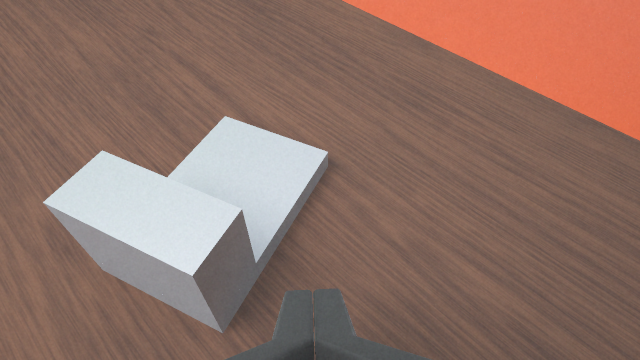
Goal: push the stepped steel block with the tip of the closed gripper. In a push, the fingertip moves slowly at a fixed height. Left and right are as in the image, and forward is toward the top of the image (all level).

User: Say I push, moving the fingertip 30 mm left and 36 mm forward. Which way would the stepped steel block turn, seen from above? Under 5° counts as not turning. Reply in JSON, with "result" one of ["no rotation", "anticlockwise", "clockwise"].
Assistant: {"result": "no rotation"}

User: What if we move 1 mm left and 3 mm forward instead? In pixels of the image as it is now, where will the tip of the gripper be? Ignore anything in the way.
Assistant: [310, 315]
